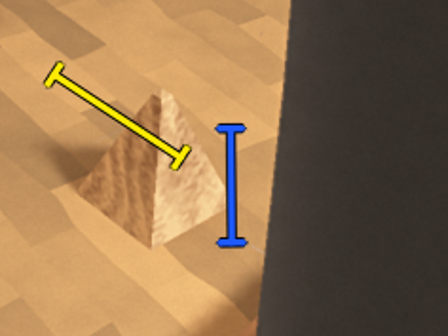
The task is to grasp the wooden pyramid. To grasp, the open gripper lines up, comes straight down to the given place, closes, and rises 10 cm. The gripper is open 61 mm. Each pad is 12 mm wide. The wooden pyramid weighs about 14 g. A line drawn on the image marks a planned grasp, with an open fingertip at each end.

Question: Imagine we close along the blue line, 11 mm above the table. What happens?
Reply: A finger catches its edge, and pushes it aside.
